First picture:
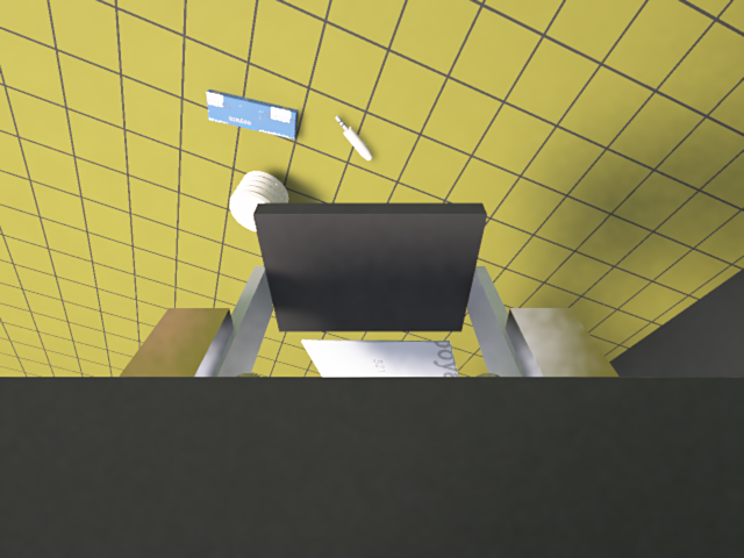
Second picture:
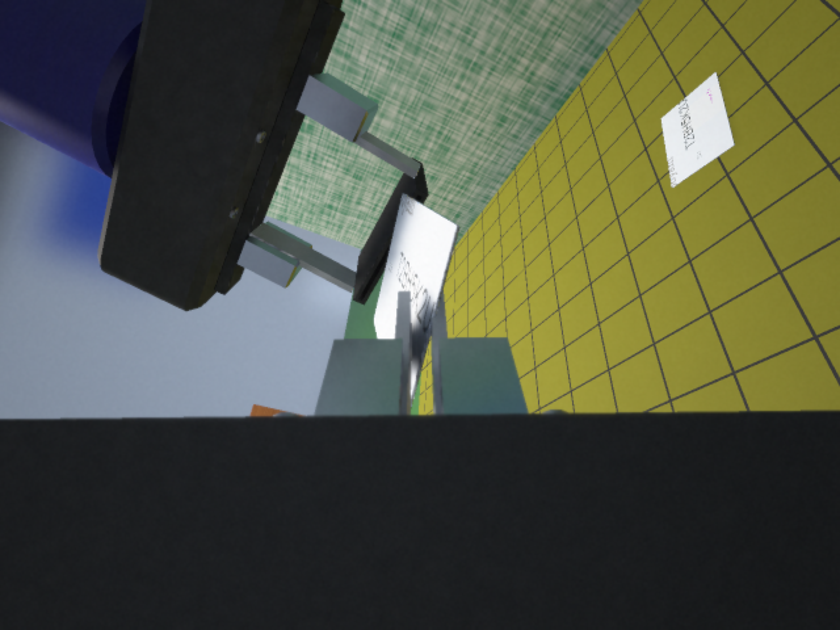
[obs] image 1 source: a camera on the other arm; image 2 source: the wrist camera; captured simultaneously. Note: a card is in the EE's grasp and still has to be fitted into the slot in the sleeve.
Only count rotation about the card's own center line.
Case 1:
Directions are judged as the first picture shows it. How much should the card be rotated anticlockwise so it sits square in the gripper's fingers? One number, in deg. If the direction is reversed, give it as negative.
-15

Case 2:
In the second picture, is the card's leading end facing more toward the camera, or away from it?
away
